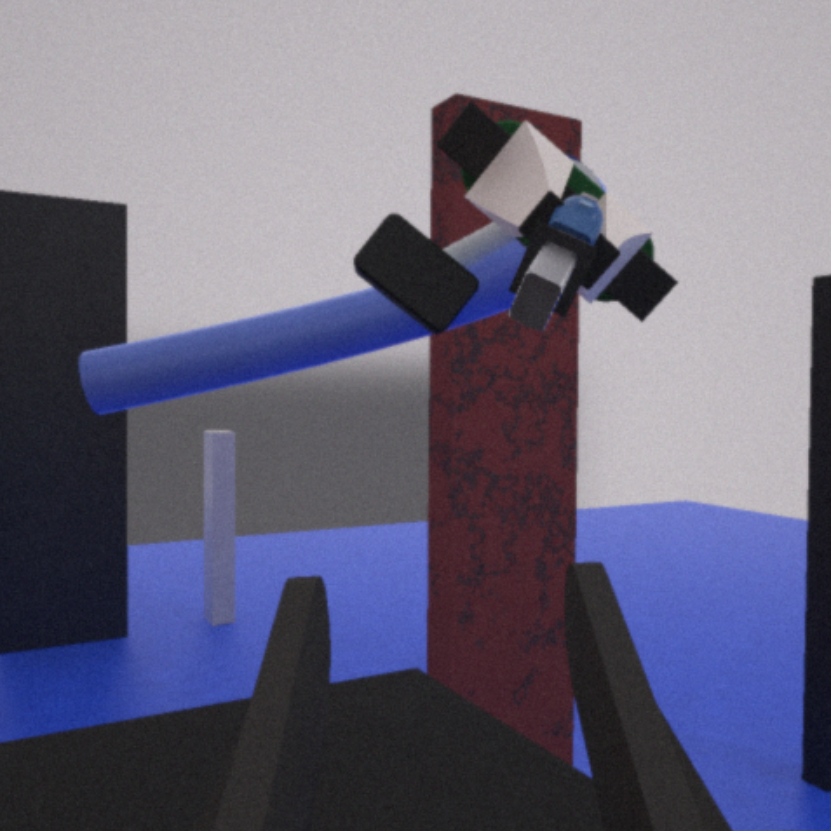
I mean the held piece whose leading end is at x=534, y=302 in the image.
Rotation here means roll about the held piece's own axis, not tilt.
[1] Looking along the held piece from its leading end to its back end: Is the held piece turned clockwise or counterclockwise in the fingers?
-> Counterclockwise
